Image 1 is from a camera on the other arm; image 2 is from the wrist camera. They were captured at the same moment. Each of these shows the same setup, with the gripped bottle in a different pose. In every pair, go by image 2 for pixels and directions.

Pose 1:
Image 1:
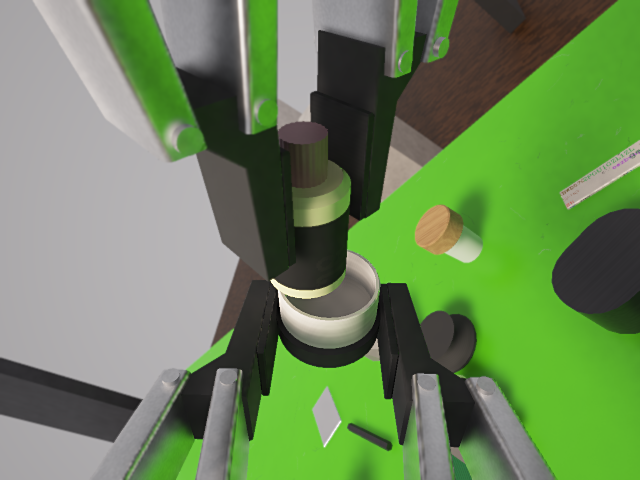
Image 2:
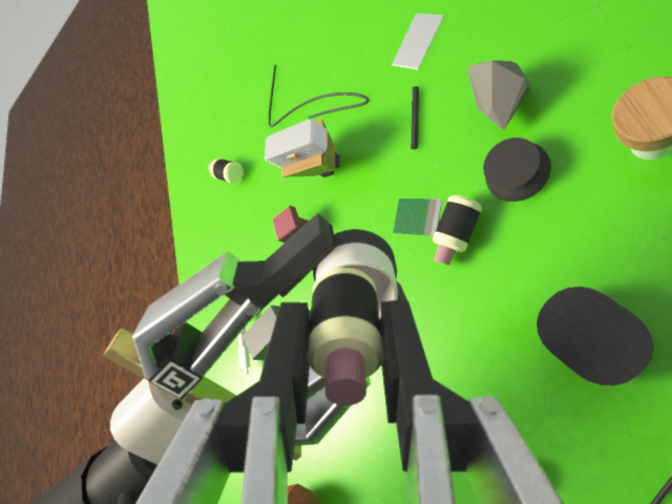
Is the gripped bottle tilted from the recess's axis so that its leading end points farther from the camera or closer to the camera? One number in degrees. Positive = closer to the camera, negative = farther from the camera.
0
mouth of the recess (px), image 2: (356, 296)
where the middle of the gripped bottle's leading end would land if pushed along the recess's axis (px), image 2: (344, 286)

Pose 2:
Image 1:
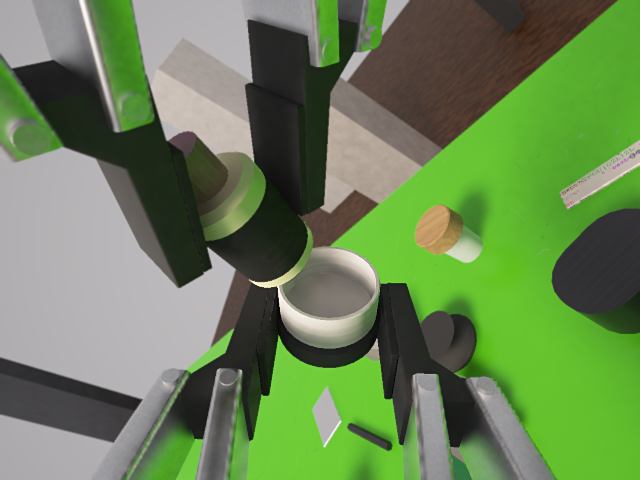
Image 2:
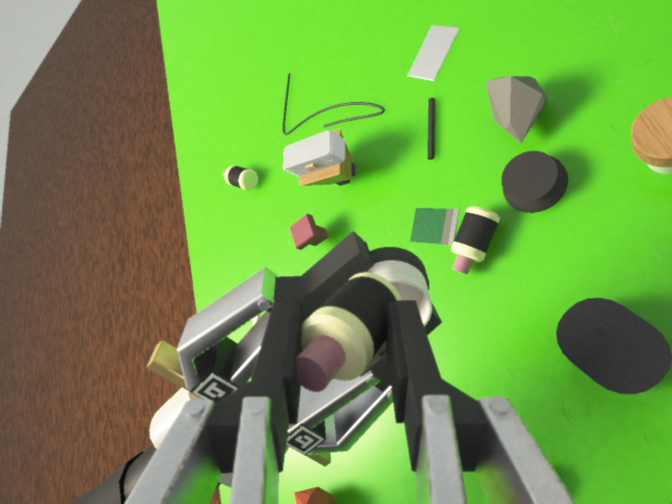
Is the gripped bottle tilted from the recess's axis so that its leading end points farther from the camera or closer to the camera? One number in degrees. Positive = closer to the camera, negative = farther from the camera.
-13
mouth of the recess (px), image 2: (392, 311)
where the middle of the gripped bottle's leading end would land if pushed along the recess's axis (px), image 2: (372, 287)
